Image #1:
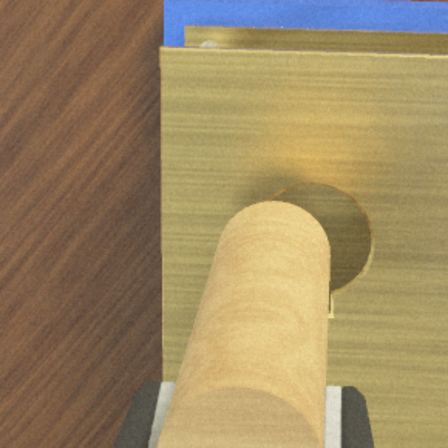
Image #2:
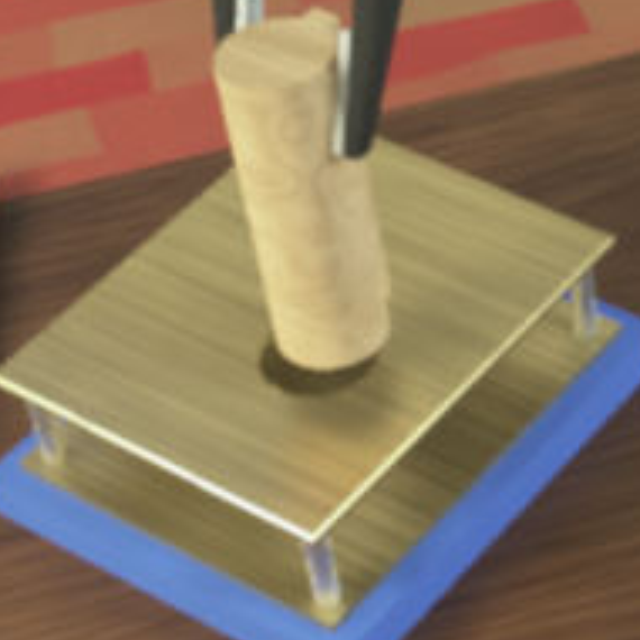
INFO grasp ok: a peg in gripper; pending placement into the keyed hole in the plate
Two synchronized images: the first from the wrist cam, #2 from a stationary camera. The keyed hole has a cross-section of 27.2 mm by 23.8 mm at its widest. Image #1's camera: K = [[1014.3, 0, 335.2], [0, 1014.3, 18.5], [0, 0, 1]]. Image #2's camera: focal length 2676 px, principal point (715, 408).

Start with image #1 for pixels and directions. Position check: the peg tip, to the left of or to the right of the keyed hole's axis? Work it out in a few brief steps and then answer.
Tip at (273, 254), keyed hole at (312, 242)
Gap along the axis ≈ 9.8 mm
Pushed straight in, it lands at (279, 235)
Its miss has a component of 33.6 px left
Scale that way ≈ 4.99 px/mm
Offset = 33.6 / 4.99 = 6.7 mm
Final answer: left
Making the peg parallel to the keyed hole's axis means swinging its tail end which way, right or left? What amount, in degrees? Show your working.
Tip at (273, 254)
50 mm back along its center line: (249, 399)
If it were straight, that would be at (234, 391)
The difference has a component of 16.7 px right
At about 7.02 px/mm, that's 16.7 / 7.02 = 2.4 mm
Its tail end leans asin(2.4 / 50) = 3° that way, so its tip points left
Final answer: left, 3°
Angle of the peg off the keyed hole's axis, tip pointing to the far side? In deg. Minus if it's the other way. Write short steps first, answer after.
If it were straight, the peg would be seen about 23° from end-on
It's seen about 24° from end-on
Its tail end leans 24 - 23 = 1° to the far side, so its tip points to the near side
Final answer: -1
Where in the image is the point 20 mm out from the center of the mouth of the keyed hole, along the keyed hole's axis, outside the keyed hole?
(303, 284)
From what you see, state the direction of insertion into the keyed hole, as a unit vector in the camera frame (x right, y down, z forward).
[0.05, -0.16, 0.99]
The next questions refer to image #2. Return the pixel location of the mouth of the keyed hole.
(318, 350)
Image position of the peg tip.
(333, 330)
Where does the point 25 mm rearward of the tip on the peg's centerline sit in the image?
(312, 229)
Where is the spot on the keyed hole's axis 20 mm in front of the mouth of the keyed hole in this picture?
(303, 275)
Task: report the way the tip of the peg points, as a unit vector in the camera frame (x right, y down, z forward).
[0.06, 0.73, 0.68]
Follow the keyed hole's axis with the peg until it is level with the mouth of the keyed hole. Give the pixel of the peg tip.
(341, 367)
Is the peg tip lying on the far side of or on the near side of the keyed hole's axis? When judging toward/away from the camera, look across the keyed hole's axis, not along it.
near side
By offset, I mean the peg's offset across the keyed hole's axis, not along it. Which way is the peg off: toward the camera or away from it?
Toward the camera, 5.7 mm.
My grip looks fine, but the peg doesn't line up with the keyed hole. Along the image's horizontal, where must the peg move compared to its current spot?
To the left of it.
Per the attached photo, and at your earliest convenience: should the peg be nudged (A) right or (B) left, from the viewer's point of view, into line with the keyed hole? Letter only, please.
B
